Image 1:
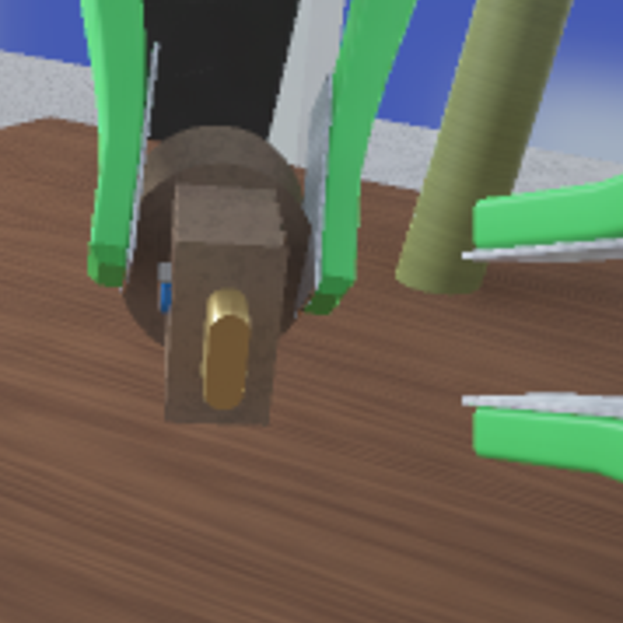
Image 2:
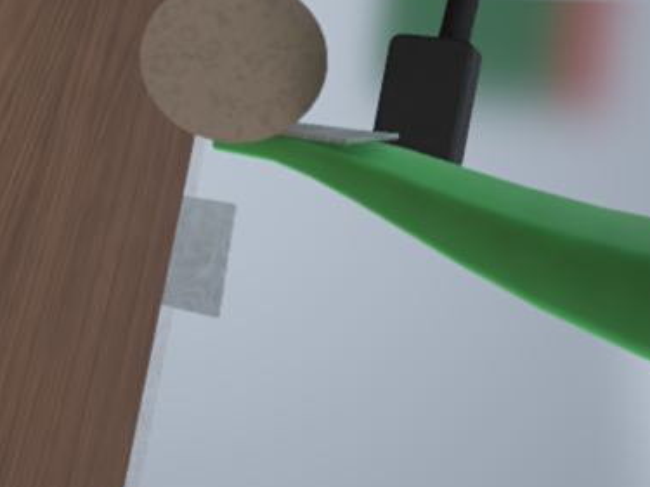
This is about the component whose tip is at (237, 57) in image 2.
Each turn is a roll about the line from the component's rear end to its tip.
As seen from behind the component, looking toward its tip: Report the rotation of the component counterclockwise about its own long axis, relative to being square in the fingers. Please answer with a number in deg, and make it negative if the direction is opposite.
-5
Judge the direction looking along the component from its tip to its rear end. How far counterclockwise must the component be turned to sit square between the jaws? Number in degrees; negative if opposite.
-5
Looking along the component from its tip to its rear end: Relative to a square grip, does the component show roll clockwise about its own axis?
no
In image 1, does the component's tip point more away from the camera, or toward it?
toward
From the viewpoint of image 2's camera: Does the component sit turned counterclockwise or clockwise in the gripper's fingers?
clockwise
